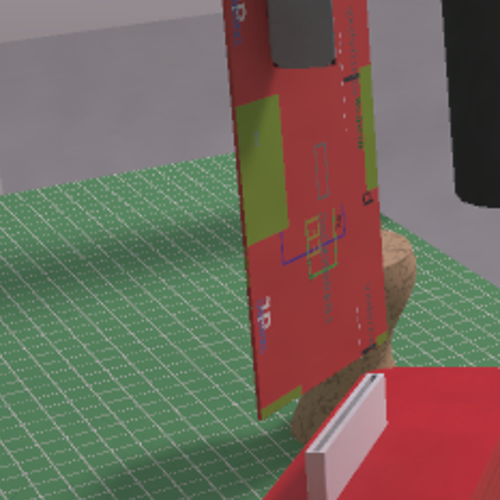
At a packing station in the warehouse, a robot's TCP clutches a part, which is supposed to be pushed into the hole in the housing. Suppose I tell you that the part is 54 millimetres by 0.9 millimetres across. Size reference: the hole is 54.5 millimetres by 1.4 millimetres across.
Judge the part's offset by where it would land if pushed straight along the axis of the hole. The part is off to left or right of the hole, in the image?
Left
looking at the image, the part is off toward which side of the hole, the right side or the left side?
the left side
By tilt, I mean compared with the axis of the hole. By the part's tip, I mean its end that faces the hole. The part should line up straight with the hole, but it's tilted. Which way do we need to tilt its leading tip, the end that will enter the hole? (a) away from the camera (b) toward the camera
b
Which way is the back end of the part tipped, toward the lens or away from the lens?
Toward the lens
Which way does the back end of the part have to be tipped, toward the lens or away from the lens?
Away from the lens
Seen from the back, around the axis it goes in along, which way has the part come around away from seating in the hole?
Clockwise
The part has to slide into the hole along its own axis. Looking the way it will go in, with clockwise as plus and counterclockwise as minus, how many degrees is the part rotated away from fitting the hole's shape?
+15.5°
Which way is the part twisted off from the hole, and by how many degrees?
Clockwise, 15.5°
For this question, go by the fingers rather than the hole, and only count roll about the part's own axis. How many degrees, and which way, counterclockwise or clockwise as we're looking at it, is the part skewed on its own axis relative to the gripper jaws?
29.3 degrees clockwise
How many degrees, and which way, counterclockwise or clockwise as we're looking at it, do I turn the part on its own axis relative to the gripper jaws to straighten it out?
29.3 degrees counterclockwise
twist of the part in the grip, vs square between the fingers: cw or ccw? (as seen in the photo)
cw
